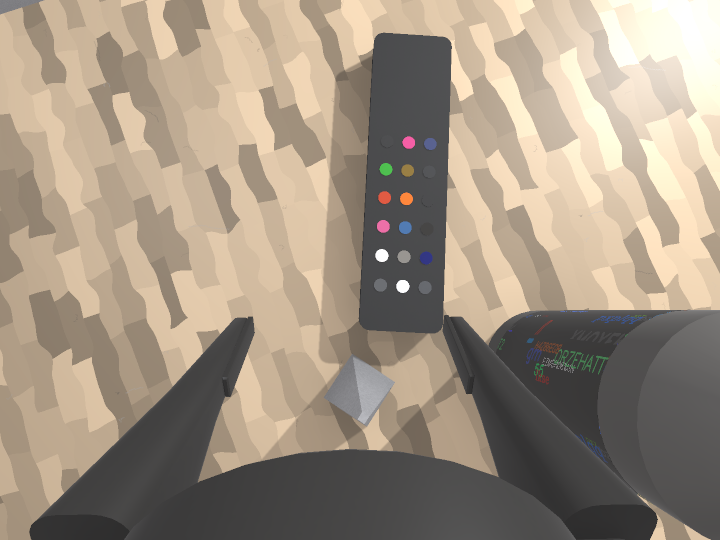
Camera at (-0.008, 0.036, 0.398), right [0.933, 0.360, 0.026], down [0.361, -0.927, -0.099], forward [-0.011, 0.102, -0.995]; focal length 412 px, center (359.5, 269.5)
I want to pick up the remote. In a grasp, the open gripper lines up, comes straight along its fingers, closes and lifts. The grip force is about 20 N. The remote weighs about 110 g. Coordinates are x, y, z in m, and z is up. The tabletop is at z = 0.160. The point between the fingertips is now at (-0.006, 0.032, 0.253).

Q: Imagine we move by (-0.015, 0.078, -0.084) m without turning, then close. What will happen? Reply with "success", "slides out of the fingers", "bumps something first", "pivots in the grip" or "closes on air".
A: bumps something first

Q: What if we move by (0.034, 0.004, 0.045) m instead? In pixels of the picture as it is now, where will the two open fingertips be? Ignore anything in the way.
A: (349, 364) and (620, 362)

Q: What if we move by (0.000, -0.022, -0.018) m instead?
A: (242, 377) and (413, 375)

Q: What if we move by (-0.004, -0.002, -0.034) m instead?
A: (261, 321) and (414, 320)

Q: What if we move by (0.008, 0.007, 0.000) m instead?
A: (284, 314) and (471, 313)

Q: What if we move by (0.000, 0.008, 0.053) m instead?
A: (212, 297) and (509, 296)

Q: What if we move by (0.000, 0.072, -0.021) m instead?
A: (332, 159) and (490, 159)

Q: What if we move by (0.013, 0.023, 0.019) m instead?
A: (307, 270) and (521, 269)
